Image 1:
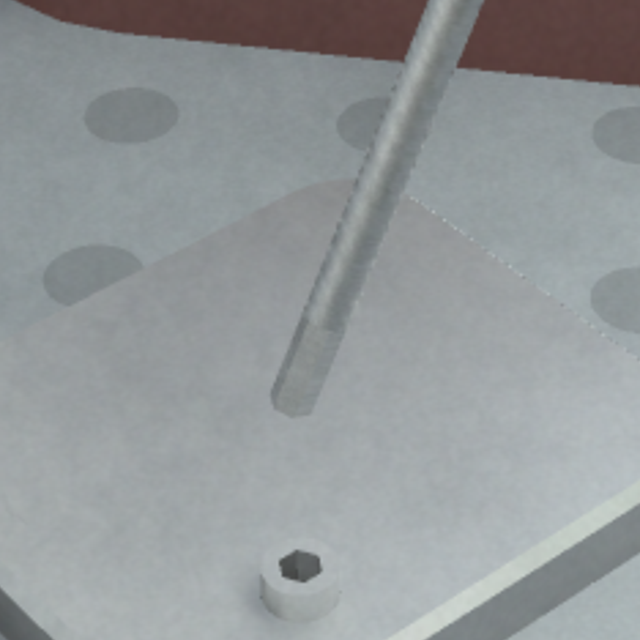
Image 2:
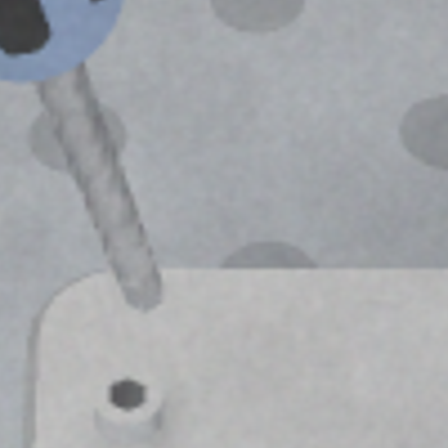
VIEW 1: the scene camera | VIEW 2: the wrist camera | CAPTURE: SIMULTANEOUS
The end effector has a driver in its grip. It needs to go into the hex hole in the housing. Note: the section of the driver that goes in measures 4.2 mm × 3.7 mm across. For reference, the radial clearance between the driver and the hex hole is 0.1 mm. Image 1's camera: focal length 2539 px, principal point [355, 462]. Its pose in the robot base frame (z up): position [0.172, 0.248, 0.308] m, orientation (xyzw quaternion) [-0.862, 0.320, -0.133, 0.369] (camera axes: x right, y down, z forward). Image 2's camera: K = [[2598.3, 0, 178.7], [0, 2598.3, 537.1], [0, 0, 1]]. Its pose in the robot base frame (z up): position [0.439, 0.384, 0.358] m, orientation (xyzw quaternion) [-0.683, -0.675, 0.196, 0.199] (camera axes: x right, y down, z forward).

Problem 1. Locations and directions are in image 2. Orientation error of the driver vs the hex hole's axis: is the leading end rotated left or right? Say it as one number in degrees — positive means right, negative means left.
6
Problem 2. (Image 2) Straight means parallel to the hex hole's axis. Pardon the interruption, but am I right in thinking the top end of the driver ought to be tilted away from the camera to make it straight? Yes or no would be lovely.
Yes
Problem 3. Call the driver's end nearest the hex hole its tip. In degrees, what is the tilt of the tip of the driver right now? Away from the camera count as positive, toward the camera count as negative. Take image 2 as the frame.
+22°
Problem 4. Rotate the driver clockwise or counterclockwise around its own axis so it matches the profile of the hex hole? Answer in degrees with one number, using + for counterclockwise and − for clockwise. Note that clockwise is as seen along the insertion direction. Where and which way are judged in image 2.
0
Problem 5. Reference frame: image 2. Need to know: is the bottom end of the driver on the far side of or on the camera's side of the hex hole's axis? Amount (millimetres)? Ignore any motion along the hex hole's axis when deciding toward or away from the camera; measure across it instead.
Camera's side, 1 mm
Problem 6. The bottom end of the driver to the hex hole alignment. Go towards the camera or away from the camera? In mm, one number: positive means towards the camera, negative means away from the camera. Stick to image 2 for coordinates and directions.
-1
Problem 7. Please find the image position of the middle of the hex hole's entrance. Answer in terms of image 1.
[300, 566]
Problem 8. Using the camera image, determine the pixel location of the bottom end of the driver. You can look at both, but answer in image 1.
[289, 406]
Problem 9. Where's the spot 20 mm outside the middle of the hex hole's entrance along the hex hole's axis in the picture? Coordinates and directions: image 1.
[295, 413]
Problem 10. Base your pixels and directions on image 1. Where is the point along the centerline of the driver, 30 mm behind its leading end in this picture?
[403, 127]
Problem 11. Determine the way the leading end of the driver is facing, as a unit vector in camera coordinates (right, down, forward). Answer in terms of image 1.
[-0.34, 0.78, 0.52]
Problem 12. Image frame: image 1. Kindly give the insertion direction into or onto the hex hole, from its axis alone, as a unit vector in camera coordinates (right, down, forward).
[0.01, 0.72, 0.69]
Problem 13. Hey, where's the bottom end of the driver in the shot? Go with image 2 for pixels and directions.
[145, 293]
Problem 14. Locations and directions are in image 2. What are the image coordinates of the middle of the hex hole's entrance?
[127, 394]
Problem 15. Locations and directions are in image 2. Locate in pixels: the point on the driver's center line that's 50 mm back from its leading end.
[79, 126]
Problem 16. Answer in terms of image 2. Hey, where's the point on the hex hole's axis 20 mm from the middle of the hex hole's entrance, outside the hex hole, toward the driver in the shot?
[124, 278]
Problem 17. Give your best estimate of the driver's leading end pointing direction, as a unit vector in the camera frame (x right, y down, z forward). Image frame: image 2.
[0.09, 0.18, 0.98]
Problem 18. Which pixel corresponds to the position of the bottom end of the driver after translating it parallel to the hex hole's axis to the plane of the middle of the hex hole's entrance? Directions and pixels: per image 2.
[147, 401]
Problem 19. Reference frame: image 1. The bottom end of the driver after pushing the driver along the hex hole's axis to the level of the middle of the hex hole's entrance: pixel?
[294, 549]
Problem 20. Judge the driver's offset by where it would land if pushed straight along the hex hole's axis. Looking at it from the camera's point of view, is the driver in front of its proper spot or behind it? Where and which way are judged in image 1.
behind
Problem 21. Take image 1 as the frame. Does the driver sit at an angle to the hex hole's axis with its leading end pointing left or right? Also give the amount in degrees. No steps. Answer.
Left, 21°
